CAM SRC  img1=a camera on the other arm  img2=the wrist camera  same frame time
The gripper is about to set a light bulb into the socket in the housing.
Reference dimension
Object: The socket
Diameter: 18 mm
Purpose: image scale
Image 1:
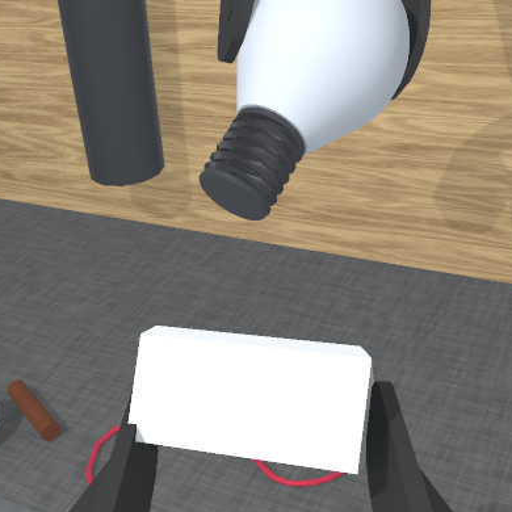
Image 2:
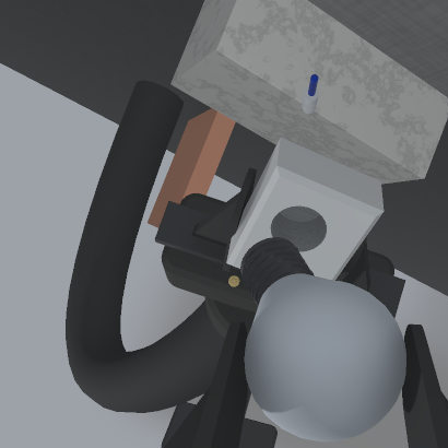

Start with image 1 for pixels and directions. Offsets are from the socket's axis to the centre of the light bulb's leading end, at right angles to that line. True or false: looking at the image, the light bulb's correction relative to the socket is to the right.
True
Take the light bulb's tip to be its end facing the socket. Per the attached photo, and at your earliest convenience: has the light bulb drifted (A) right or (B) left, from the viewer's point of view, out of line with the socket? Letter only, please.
B
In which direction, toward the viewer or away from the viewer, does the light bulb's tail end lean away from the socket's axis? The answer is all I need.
away
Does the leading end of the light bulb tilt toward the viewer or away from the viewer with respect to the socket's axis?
toward
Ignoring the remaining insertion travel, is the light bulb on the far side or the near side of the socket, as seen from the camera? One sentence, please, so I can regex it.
It is on the far side.
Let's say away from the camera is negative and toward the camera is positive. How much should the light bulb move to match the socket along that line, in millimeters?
+10.7 mm
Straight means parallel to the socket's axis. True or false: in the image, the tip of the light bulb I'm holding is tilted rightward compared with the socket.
False
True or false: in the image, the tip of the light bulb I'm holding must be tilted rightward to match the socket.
True
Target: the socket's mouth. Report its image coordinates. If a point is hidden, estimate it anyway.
[259, 351]
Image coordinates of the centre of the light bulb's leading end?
[231, 198]
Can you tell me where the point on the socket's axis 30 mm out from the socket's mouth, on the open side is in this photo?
[280, 197]
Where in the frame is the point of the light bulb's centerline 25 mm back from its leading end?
[290, 101]
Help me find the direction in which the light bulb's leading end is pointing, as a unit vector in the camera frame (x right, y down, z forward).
[-0.51, 0.85, -0.13]
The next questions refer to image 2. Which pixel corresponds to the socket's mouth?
[298, 229]
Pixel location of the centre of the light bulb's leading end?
[268, 261]
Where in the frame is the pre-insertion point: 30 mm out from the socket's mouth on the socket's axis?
[294, 292]
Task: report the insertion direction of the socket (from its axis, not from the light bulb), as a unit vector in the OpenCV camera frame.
[0.09, -0.69, 0.72]
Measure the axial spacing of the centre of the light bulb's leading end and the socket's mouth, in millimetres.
32.2
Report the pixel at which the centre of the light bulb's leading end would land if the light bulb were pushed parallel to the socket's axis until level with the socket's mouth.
[276, 195]
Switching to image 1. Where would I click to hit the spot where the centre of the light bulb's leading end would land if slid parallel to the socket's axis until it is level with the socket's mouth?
[210, 350]
